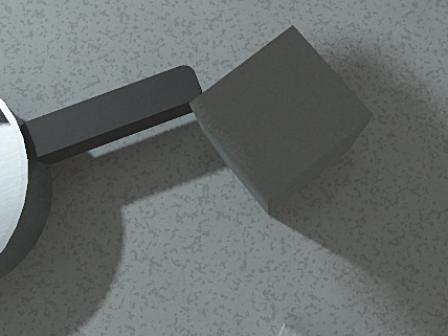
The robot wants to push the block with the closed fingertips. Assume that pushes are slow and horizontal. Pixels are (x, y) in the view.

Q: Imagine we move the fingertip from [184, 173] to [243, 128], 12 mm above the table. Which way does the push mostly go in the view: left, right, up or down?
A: right

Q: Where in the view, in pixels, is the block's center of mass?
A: [279, 129]

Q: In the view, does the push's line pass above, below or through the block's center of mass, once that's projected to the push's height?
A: Above it

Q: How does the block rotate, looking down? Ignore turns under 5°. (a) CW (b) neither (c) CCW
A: a
